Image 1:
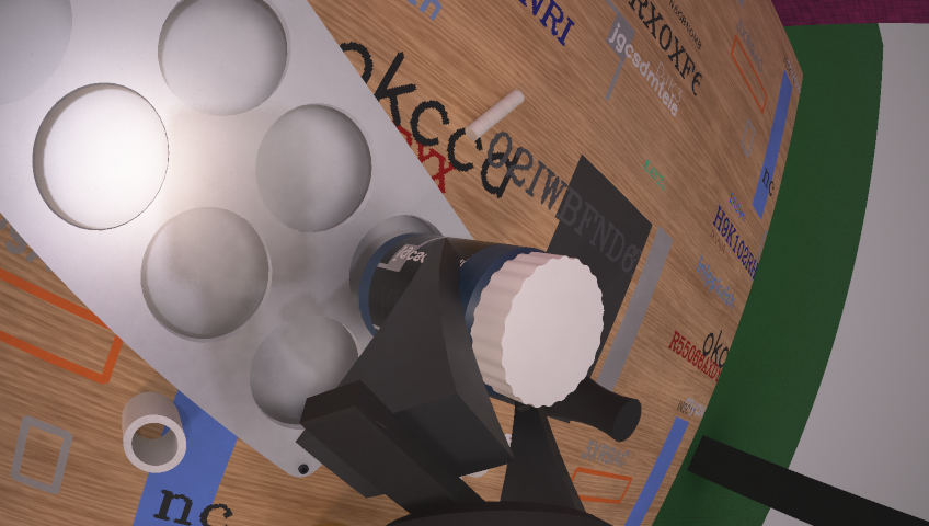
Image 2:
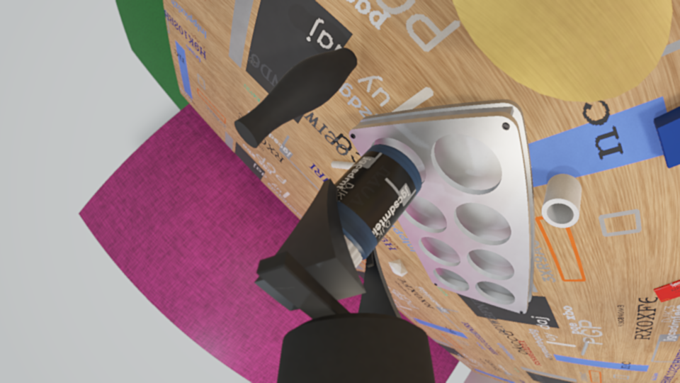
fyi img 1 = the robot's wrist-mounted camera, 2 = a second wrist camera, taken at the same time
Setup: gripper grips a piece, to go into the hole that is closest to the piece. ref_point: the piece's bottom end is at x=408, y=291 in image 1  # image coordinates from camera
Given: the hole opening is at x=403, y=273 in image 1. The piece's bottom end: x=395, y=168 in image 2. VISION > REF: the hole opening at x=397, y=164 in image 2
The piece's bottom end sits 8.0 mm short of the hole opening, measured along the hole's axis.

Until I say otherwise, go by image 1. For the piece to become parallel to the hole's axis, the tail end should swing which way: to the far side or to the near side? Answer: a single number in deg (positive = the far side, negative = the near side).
-2
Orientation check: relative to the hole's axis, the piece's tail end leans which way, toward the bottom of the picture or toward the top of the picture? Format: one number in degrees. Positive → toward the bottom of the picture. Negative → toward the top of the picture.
-4
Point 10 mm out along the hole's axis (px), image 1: x=415, y=278
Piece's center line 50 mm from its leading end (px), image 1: x=495, y=316
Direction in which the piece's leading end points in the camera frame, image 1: [-0.63, -0.11, 0.77]
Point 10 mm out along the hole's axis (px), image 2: x=390, y=173
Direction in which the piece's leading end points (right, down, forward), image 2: [0.65, -0.68, 0.34]
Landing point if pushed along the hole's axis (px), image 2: x=401, y=161
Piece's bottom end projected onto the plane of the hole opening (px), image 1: x=398, y=287
